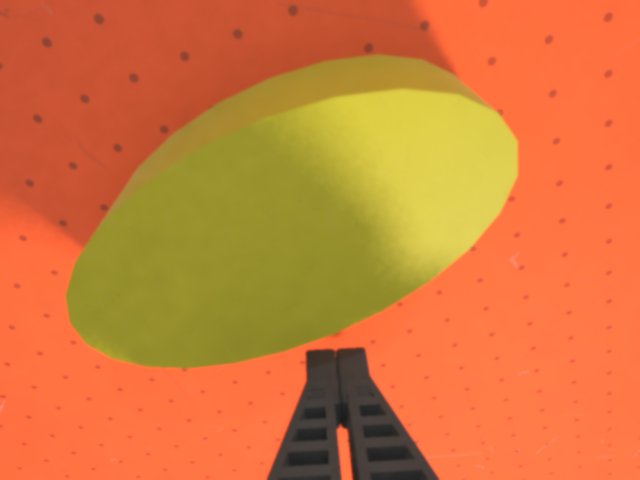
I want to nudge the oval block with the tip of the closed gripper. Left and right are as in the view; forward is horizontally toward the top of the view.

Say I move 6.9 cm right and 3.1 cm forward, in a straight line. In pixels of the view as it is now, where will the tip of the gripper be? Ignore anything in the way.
[577, 279]

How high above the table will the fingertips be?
0.9 cm

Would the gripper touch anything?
No
